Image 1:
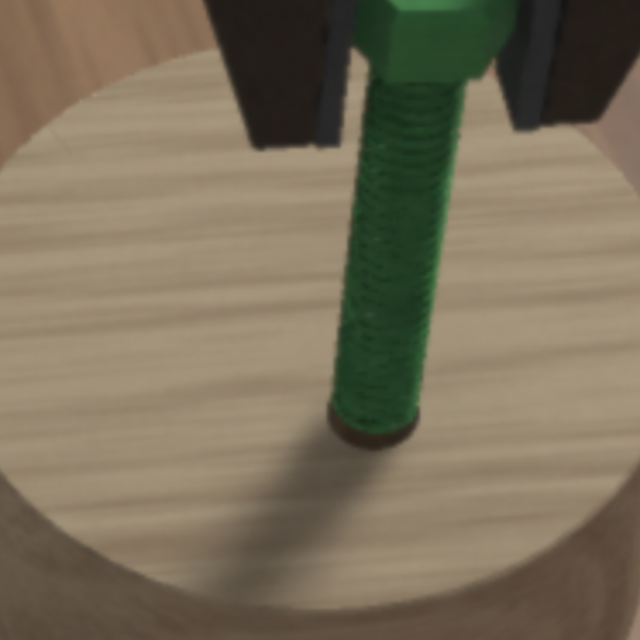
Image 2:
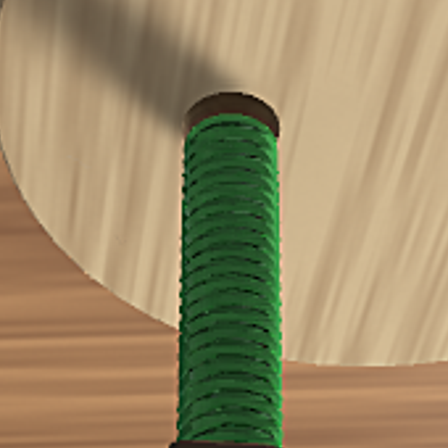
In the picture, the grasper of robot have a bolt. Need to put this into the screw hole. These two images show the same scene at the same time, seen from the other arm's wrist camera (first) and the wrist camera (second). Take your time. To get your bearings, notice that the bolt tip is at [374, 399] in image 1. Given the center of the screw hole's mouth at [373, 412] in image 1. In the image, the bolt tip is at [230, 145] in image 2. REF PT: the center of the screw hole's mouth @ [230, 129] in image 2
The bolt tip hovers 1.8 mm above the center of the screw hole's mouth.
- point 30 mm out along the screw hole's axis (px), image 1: [384, 185]
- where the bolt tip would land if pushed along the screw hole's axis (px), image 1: [373, 412]
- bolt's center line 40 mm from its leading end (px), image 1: [416, 82]
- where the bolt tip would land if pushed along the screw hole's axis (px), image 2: [230, 130]
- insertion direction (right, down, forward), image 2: [-0.01, -0.81, 0.58]
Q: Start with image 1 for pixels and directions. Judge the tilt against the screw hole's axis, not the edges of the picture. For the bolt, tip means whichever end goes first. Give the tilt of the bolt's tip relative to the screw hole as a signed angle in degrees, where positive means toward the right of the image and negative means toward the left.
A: -3°
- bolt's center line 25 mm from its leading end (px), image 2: [230, 390]
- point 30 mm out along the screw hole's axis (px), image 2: [232, 413]
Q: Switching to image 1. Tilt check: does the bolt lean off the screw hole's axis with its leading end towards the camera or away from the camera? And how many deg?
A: towards, 1°
